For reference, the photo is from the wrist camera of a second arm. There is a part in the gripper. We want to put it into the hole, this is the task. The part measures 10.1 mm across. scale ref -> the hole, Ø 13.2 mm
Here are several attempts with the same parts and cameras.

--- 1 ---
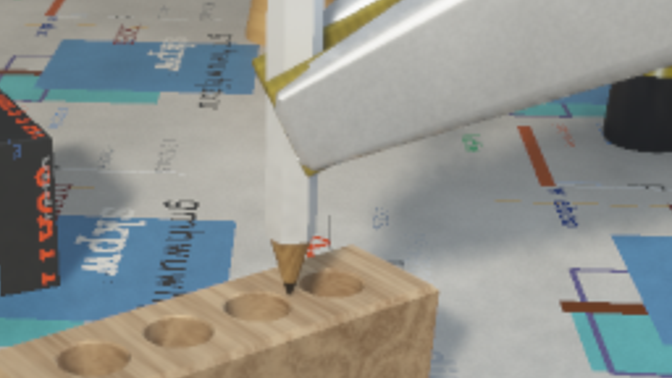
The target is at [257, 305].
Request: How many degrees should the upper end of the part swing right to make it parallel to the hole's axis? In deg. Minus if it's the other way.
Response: 2

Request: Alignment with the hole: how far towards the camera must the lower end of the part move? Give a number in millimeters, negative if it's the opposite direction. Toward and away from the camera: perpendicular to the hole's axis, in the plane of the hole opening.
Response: 5.5
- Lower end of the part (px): [289, 294]
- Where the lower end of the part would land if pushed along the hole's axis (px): [289, 295]
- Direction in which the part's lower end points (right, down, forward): [0.03, 0.83, 0.56]

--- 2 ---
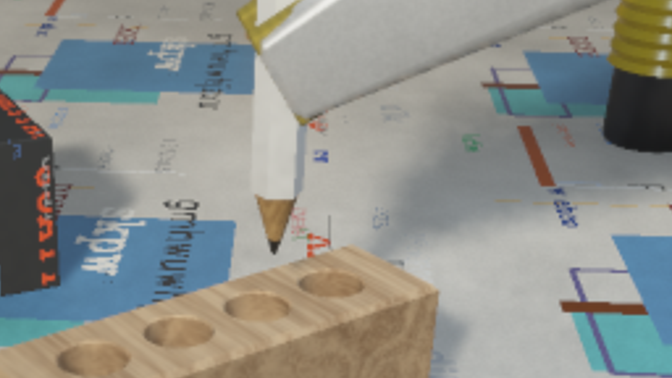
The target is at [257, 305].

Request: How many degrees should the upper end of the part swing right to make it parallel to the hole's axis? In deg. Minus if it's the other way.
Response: 0

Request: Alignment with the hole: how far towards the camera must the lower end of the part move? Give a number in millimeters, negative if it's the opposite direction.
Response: 3.7
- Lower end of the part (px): [273, 253]
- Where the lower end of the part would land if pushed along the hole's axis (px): [271, 298]
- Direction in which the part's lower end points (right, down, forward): [0.00, 0.83, 0.56]

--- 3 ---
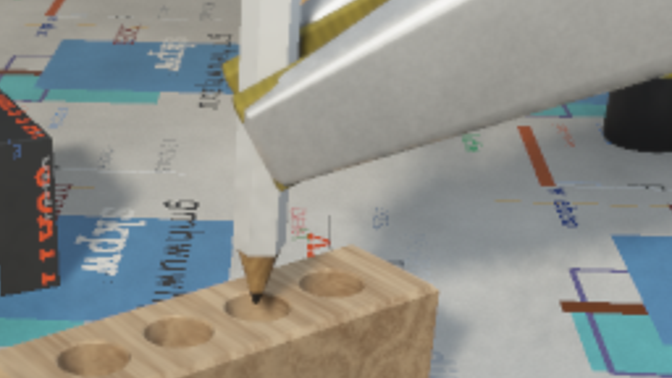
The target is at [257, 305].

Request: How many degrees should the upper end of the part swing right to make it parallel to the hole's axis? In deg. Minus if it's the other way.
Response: -1

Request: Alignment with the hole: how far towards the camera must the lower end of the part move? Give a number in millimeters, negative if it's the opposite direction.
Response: -2.1
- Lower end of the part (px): [256, 303]
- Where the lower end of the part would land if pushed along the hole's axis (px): [255, 310]
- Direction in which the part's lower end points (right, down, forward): [-0.01, 0.79, 0.61]

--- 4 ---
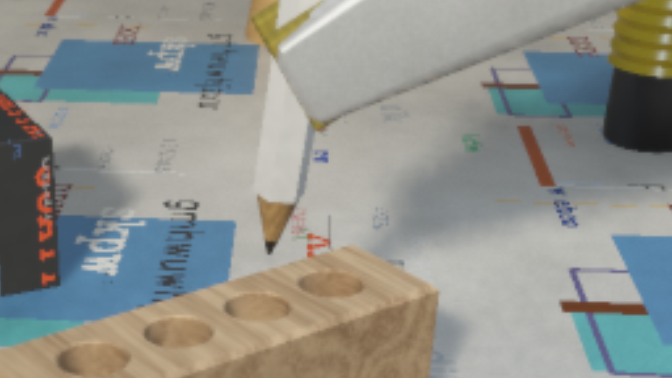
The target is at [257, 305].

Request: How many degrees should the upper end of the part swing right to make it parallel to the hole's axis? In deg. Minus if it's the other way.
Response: -6

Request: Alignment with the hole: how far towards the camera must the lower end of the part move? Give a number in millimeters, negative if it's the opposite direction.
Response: 6.7
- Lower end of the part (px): [269, 252]
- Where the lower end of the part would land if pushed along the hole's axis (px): [267, 291]
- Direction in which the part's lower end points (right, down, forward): [-0.10, 0.80, 0.59]

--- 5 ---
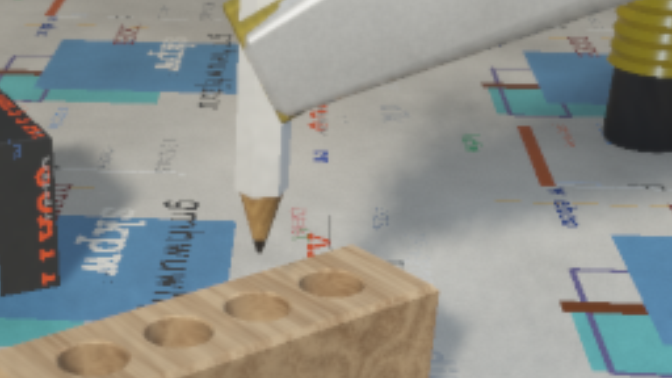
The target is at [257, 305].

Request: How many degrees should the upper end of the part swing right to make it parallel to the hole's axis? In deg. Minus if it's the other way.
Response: 0

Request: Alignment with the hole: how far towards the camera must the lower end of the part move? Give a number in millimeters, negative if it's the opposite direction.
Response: 0.0
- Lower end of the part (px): [259, 252]
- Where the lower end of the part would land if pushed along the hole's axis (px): [257, 305]
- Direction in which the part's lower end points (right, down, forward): [0.00, 0.84, 0.54]

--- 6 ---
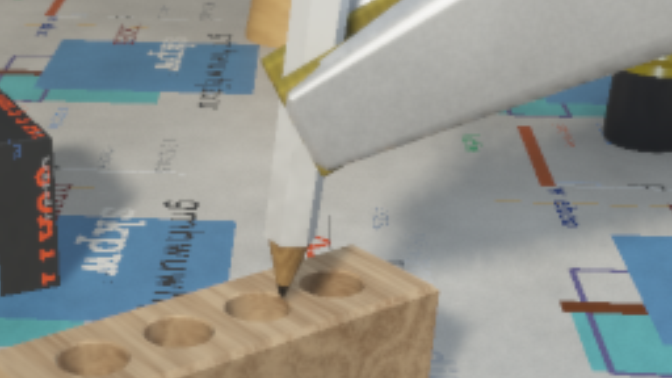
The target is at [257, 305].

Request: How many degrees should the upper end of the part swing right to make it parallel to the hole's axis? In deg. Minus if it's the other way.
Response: -4

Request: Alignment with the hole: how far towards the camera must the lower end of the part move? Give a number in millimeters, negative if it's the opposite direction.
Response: 0.7
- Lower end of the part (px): [282, 297]
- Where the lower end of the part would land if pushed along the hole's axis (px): [281, 305]
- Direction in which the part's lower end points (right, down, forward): [-0.07, 0.82, 0.56]
